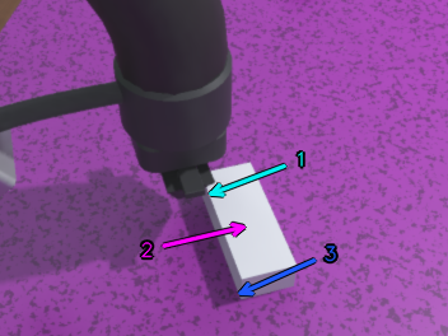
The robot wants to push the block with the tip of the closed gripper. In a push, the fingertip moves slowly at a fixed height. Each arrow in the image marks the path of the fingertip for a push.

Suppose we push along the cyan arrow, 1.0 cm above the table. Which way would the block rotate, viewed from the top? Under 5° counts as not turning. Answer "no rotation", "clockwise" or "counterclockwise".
counterclockwise
